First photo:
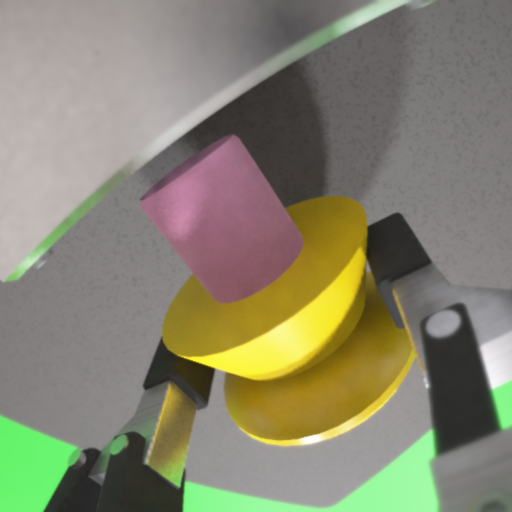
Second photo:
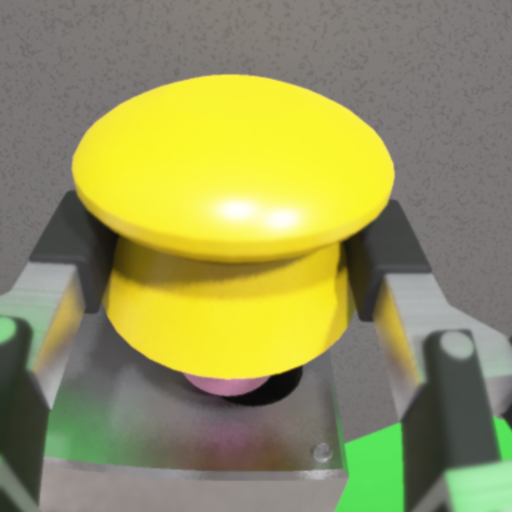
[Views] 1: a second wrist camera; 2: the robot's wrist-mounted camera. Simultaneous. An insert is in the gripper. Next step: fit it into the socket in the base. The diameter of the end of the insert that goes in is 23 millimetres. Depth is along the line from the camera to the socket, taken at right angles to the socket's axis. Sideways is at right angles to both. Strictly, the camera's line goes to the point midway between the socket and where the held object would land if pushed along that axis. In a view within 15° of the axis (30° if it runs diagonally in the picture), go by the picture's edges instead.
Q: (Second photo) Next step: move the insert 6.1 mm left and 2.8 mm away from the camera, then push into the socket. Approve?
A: Not yet. That move goes the wrong way. Swing the insert's rear end 2° away from the camera, pivoting on its tip. Shift the insert 6.1 mm right and 2.8 mm away from the camera. Then guide it straight in.
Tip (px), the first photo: (185,166)
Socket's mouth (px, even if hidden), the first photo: (146,155)
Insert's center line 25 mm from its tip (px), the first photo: (254,263)
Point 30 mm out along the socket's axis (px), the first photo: (232,261)
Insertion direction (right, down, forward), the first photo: [-0.55, -0.69, -0.48]
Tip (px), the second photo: (227,357)
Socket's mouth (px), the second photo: (252,366)
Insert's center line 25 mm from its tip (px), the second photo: (230,278)
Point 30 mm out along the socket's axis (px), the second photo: (256,271)
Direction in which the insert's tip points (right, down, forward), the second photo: [0.00, 0.83, 0.56]
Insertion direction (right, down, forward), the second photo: [0.03, 0.85, 0.53]
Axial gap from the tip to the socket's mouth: 6.2 mm
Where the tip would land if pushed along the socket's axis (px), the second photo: (227,374)
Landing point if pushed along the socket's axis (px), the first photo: (165,141)
